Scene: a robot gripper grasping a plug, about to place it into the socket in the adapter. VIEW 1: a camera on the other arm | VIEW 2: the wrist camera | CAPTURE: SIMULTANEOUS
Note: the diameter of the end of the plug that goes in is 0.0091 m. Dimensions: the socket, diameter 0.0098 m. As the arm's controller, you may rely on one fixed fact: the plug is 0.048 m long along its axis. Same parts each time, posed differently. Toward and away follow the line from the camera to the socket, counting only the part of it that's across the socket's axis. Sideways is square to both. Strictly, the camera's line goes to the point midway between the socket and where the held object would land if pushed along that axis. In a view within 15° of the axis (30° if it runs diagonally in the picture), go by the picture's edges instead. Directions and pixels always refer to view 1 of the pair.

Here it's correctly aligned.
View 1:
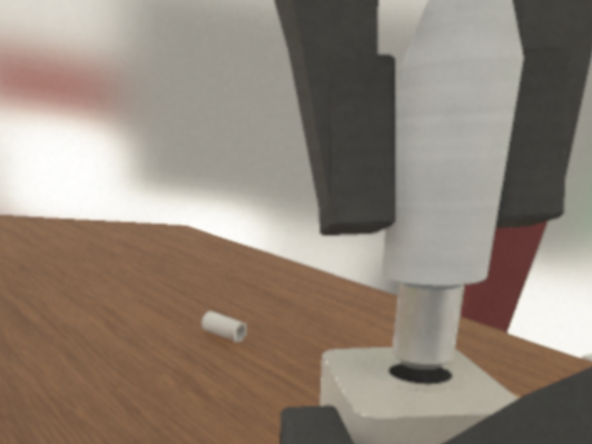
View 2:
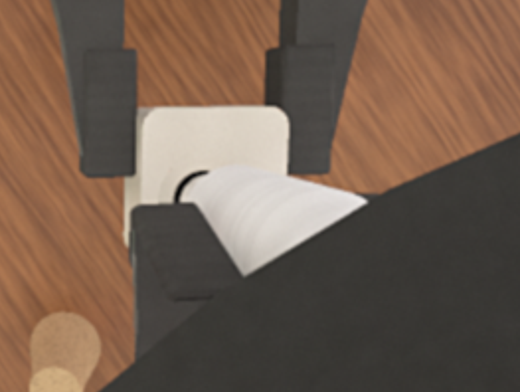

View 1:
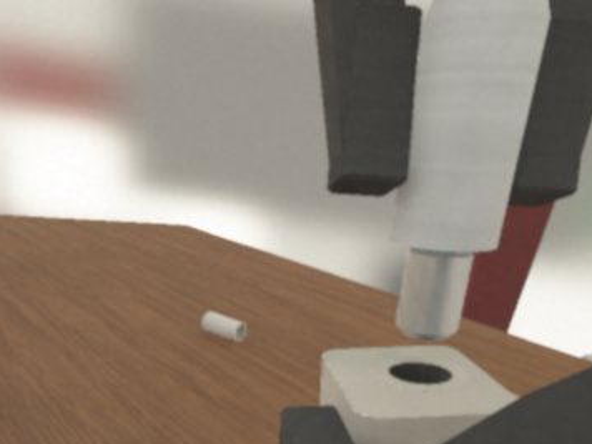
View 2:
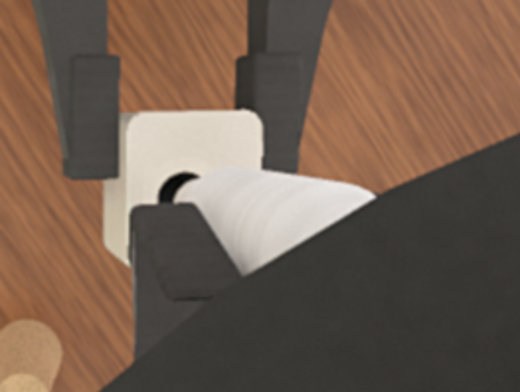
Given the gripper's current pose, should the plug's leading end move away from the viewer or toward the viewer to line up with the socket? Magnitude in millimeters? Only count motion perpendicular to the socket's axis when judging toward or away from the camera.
0.2 mm toward
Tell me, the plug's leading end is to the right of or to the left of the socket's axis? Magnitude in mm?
0.1 mm left
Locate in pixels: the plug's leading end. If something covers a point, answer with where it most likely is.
(424, 334)
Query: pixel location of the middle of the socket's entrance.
(419, 373)
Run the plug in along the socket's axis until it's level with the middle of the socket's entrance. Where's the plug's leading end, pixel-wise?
(419, 372)

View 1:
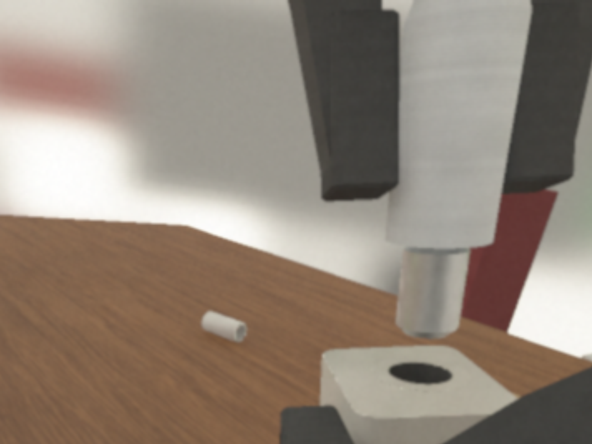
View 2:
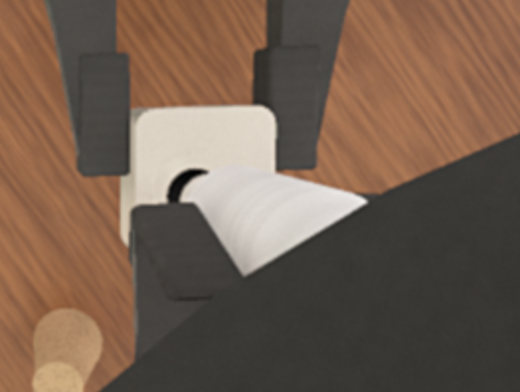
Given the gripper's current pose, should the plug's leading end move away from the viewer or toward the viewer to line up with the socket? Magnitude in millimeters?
0.0 mm
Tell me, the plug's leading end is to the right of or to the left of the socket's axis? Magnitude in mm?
0.0 mm
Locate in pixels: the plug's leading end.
(425, 332)
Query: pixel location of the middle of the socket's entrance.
(419, 373)
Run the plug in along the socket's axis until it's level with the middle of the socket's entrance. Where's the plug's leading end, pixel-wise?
(420, 373)

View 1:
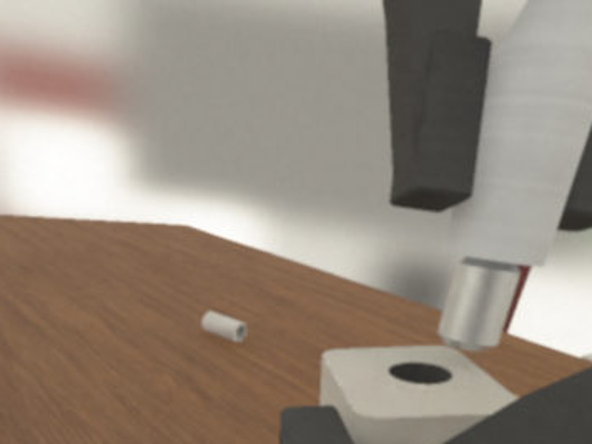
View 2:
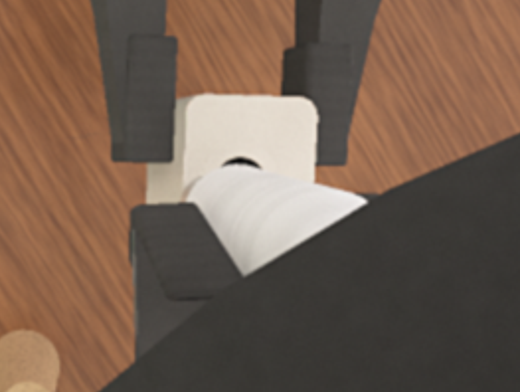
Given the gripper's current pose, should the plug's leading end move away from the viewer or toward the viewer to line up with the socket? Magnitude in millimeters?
5.4 mm toward
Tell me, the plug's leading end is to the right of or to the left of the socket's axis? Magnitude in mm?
6.0 mm right
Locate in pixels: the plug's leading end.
(464, 346)
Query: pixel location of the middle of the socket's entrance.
(419, 373)
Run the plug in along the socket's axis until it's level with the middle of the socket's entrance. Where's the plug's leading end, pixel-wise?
(461, 365)

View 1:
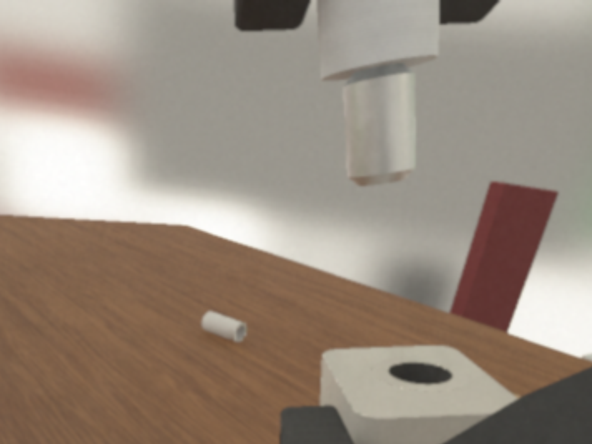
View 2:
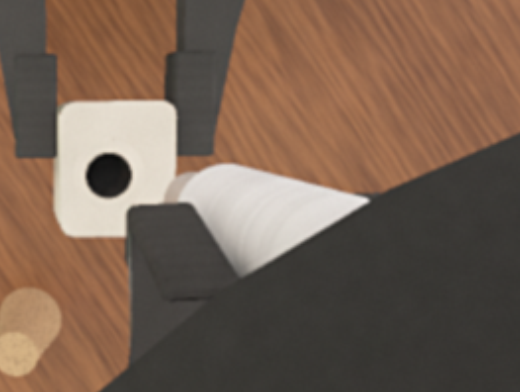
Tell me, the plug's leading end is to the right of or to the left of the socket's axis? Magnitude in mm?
8.3 mm left
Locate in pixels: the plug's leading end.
(381, 182)
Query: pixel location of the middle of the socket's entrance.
(419, 373)
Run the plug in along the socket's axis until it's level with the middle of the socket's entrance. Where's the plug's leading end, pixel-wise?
(365, 373)
